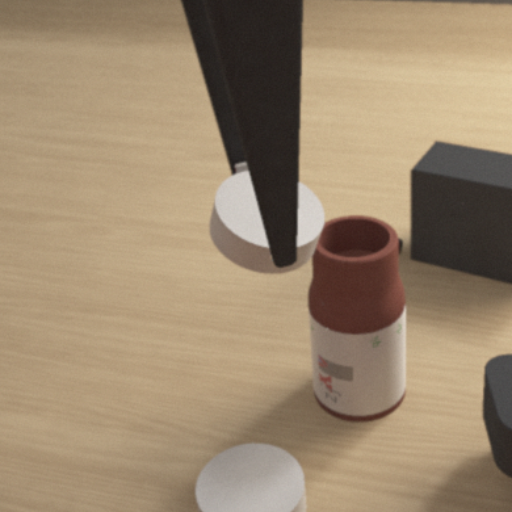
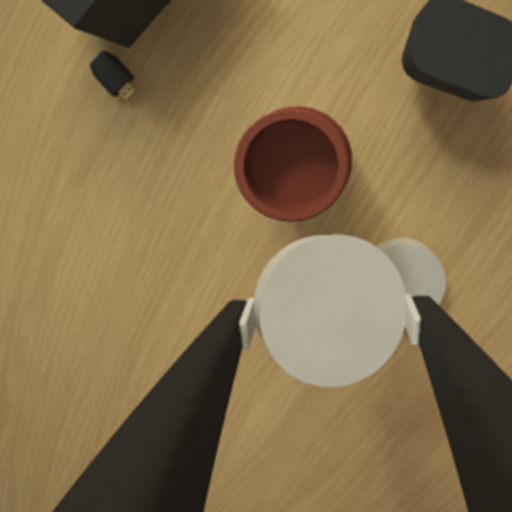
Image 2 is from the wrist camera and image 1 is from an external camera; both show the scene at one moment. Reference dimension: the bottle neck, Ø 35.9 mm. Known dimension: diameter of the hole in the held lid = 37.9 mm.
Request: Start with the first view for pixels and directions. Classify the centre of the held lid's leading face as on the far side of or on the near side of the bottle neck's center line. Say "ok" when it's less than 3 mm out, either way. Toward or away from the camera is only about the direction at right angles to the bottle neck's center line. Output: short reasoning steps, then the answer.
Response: Leading end at (262, 233), bottle neck at (354, 237)
Gap along the axis ≈ 17.1 mm
Pushed straight on, it lands at (266, 270)
Its miss has a component of 27.8 px to the near side
Scale that way ≈ 1.4 px/mm
Offset = 27.8 / 1.4 = 19.9 mm
Answer: Near side
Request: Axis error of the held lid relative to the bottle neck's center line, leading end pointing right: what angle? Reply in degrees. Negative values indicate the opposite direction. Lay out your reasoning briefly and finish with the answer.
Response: Leading end at (262, 233)
10 mm back along its center line: (268, 214)
If it were straight, that would be at (260, 210)
The difference has a component of 7.5 px right
At about 2.67 px/mm, that's 7.5 / 2.67 = 2.8 mm
Its tail end leans asin(2.8 / 10) = 16° that way, so its leading end points left
Answer: -16
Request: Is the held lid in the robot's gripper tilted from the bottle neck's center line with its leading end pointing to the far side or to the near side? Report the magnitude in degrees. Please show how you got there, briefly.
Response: Leading end at (262, 233)
10 mm back along its center line: (268, 214)
If it were straight, that would be at (260, 210)
The difference has a component of 2.9 px to the near side
At about 1.38 px/mm, that's 2.9 / 1.38 = 2.1 mm
Its tail end leans asin(2.1 / 10) = 12° that way, so its leading end points to the far side
Answer: Far side, 12°
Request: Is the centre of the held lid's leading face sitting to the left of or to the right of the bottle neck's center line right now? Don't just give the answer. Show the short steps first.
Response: Leading end at (262, 233), bottle neck at (354, 237)
Gap along the axis ≈ 17.1 mm
Pushed straight on, it lands at (266, 270)
Its miss has a component of 89.8 px left
Scale that way ≈ 2.5 px/mm
Offset = 89.8 / 2.5 = 35.9 mm
Answer: Left
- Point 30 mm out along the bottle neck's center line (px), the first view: (351, 172)
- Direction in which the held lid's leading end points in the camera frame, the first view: [-0.23, 0.75, 0.62]
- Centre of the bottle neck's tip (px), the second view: (290, 165)
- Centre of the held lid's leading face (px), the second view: (323, 305)
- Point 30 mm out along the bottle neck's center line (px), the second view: (281, 173)
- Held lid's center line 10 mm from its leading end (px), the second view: (332, 310)
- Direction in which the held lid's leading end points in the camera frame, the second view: [-0.30, -0.18, 0.94]
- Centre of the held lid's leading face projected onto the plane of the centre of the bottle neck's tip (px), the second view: (323, 287)
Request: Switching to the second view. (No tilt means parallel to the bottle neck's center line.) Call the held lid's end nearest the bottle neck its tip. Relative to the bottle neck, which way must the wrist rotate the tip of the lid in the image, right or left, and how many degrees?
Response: Right, 16 degrees
